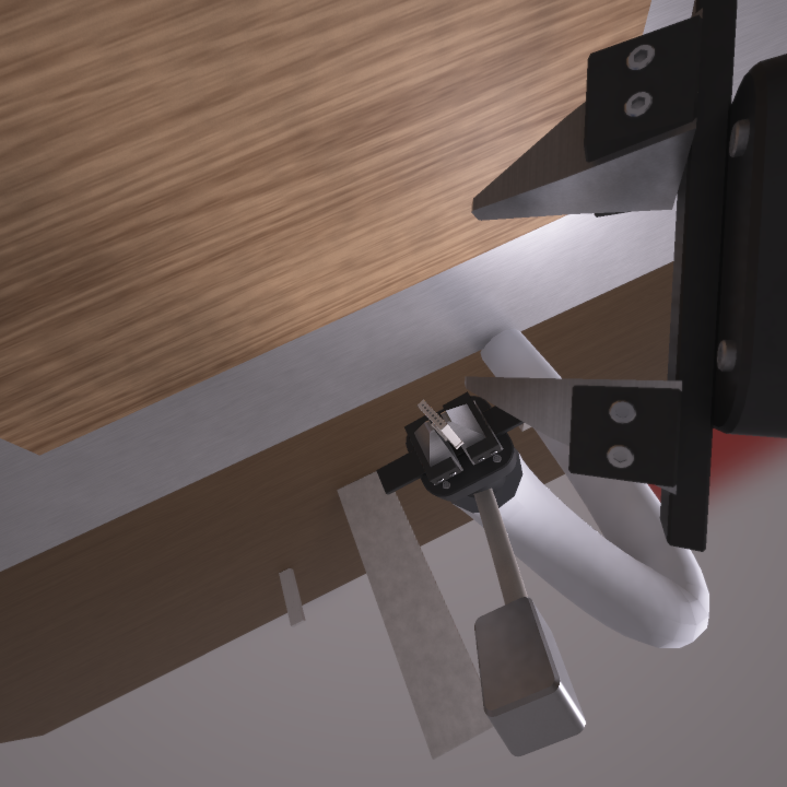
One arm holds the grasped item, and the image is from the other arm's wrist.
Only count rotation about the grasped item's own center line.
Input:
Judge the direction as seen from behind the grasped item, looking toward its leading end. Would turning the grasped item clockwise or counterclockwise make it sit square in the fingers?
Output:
counterclockwise
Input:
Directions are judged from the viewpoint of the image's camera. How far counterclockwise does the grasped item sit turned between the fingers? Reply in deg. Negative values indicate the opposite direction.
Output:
15
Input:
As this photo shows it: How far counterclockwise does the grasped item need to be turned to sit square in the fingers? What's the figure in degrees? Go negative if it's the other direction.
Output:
-15
